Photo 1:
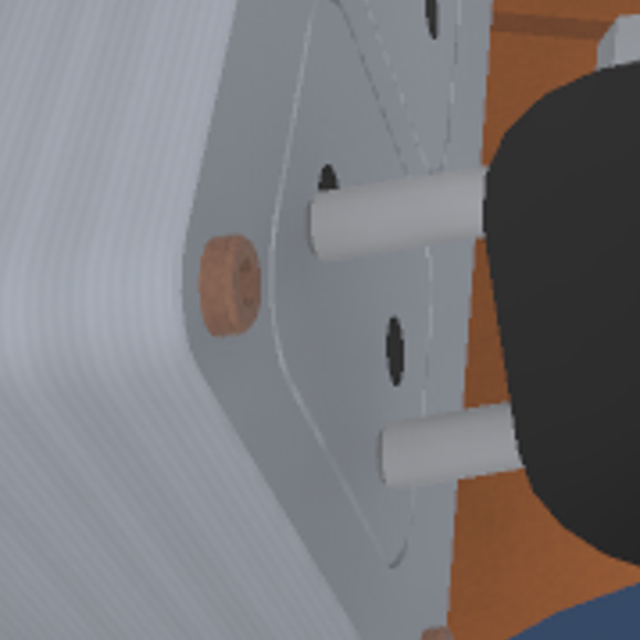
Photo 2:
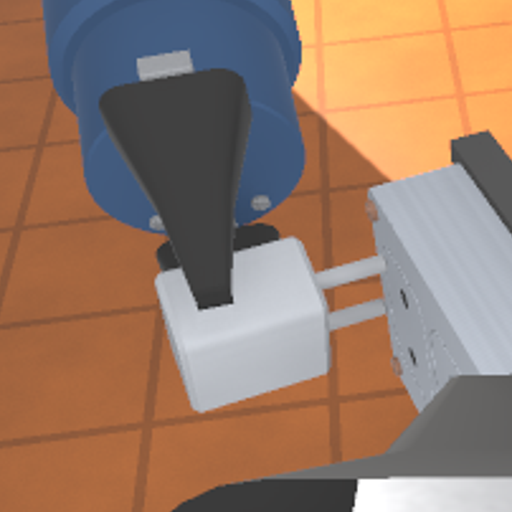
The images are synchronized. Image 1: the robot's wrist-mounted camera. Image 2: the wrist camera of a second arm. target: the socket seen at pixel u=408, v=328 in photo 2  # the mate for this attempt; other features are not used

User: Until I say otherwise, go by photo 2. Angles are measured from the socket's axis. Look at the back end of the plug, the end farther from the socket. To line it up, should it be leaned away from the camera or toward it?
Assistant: Away
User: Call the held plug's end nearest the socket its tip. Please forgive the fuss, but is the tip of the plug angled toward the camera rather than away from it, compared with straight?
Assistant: No
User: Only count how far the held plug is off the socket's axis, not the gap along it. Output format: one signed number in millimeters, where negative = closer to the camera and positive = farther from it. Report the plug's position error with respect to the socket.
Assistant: 3
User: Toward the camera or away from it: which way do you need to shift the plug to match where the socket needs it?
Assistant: Toward
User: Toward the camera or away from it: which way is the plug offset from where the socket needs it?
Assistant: Away
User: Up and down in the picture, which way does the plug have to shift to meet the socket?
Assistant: Down
